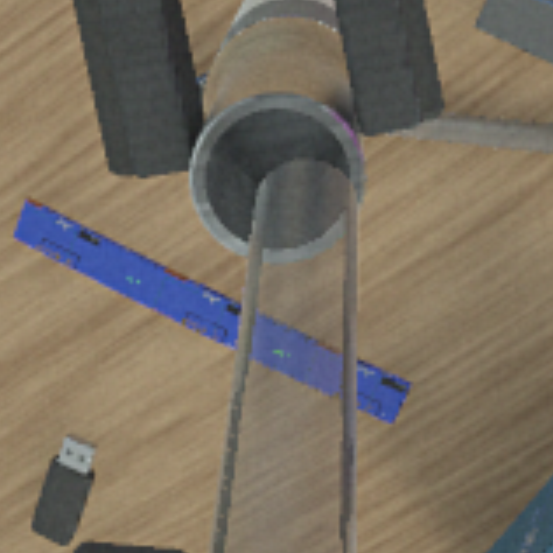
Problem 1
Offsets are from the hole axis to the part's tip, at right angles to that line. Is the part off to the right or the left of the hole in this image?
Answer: The right
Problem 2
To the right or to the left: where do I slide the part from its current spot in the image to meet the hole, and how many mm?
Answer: To the left, 3.1 mm
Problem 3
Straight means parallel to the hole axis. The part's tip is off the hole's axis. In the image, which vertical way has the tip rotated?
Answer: Up
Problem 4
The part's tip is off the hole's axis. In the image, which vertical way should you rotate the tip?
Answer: Down
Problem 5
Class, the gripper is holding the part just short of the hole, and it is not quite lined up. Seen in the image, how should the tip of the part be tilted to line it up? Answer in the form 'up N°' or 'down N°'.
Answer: down 14°
